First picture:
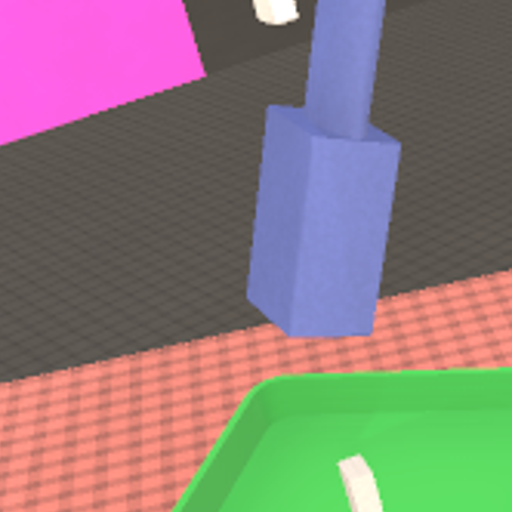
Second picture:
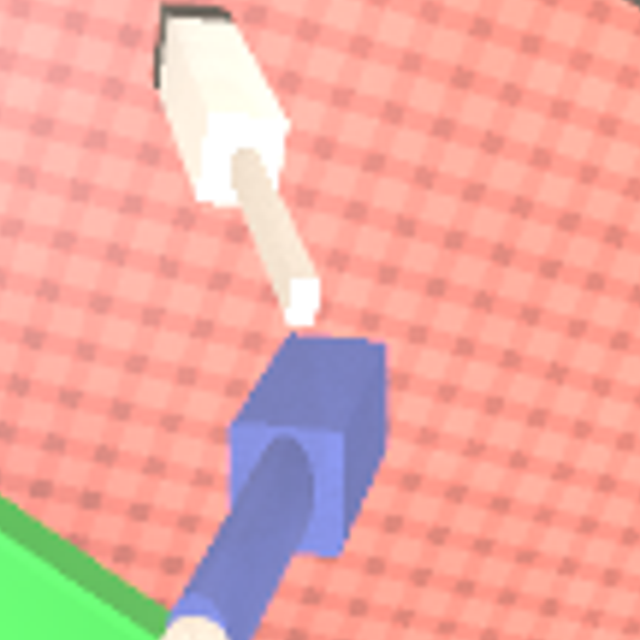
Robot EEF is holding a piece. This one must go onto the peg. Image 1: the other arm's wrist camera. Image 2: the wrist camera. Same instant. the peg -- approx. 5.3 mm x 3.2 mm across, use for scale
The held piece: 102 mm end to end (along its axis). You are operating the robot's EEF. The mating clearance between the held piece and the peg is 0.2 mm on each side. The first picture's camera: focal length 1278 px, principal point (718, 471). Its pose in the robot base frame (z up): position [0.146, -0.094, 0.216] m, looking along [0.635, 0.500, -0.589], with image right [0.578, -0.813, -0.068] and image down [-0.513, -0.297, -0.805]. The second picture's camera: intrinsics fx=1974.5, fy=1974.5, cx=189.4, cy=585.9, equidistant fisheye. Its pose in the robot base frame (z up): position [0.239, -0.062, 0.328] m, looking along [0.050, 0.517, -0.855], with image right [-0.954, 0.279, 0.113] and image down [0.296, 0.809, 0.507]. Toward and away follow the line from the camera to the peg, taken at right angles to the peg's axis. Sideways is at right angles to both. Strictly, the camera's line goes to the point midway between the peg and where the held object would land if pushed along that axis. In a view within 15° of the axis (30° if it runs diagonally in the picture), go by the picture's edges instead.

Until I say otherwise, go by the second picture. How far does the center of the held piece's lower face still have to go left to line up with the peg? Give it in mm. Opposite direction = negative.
-0.6

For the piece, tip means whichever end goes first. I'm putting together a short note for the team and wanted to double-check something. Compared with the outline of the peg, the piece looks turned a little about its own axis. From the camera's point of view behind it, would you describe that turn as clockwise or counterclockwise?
Counterclockwise

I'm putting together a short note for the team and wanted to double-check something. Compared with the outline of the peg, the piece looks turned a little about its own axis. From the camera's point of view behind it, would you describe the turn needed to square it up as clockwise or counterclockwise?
Clockwise

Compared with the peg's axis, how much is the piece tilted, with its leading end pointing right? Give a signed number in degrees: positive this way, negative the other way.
19

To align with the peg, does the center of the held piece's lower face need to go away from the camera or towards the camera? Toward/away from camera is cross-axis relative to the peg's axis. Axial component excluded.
towards

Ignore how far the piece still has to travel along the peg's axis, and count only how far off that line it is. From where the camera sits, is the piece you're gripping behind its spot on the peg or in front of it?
Behind

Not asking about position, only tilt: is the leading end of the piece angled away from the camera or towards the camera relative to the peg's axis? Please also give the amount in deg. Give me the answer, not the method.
away, 11 degrees

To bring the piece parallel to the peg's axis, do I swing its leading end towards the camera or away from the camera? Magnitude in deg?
towards, 11 degrees
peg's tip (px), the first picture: (354, 467)
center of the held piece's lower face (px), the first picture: (308, 317)
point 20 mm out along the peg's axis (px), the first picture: (317, 339)
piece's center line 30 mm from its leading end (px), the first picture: (340, 76)
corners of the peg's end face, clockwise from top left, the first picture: (337, 462), (360, 454), (372, 472), (349, 481)
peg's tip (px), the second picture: (303, 301)
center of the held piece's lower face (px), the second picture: (337, 393)
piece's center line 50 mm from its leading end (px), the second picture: (217, 618)
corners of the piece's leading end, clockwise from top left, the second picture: (285, 331), (390, 340), (387, 455), (285, 445)
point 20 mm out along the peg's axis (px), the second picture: (334, 372)
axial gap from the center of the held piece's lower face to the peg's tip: 22.6 mm
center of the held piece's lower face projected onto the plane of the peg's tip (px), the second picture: (302, 311)
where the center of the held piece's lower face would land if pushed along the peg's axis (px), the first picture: (351, 463)

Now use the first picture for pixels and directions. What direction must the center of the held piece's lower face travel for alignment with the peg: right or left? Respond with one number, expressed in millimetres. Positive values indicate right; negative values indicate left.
0.2

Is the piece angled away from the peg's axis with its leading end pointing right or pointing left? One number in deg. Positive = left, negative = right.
22

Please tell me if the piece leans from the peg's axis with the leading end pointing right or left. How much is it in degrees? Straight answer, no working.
left, 22 degrees
